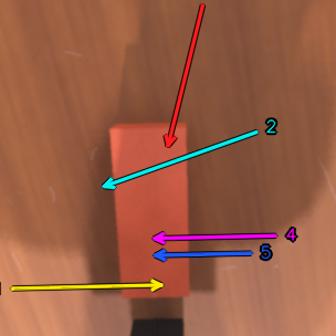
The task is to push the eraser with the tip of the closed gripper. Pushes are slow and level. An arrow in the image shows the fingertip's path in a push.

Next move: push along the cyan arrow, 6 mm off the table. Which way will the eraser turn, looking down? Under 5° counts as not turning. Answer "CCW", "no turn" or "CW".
CCW
